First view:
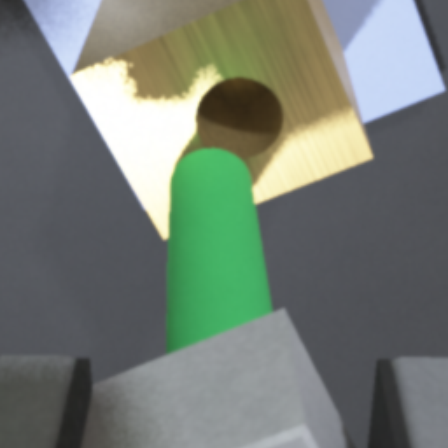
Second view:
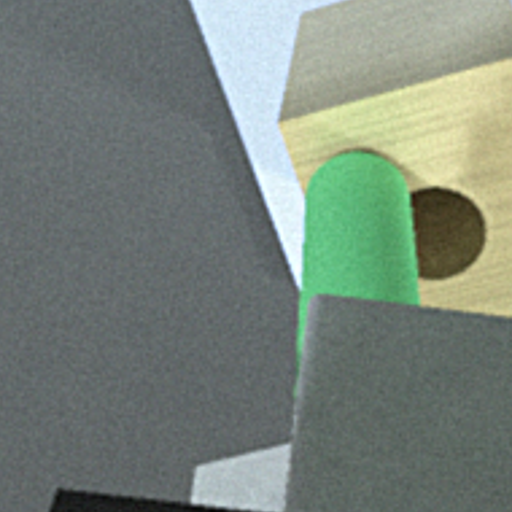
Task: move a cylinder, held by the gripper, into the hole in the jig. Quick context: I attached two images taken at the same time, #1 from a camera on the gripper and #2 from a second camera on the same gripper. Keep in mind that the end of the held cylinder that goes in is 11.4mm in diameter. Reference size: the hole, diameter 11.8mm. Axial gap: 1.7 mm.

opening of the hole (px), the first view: (238,119)
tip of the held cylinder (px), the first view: (210,186)
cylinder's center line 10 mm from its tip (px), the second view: (358,247)
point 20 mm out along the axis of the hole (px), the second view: (441,328)

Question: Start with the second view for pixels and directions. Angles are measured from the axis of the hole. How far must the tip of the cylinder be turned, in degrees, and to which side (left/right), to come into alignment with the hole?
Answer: 2 degrees, right

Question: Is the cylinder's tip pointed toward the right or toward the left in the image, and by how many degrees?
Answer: Toward the left, 2°
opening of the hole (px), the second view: (434,234)

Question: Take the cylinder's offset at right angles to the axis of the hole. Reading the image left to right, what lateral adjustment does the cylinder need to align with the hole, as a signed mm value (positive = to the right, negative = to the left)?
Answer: +8 mm

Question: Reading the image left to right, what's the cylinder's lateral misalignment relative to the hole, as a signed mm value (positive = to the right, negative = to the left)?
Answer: -8 mm
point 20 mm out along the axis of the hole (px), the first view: (239,191)
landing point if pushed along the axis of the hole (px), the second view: (357,193)
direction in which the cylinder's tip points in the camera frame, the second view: [-0.02, -0.57, 0.82]

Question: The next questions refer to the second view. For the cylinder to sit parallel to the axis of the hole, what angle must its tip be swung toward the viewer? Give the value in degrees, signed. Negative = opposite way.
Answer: -3

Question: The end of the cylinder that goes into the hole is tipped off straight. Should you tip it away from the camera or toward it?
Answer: away
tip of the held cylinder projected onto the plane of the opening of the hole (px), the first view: (210,180)

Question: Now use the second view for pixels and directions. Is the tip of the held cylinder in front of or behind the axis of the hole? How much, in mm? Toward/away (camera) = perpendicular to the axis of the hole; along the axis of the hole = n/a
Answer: 5 mm in front

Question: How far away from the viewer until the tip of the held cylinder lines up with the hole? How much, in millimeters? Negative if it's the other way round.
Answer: +5
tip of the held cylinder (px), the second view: (356,199)
